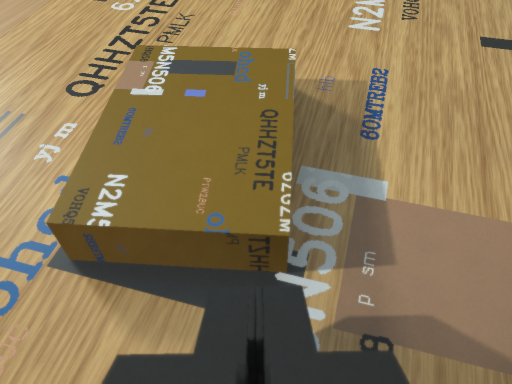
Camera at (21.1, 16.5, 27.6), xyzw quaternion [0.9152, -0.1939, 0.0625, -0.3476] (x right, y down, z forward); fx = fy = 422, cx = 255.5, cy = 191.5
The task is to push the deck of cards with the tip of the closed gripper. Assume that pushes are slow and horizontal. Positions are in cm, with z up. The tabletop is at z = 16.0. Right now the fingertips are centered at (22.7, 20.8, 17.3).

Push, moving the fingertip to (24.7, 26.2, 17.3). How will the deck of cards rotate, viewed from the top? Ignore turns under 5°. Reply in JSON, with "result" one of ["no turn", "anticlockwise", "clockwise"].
{"result": "anticlockwise"}

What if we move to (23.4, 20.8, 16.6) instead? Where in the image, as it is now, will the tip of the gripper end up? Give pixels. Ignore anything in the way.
(281, 325)
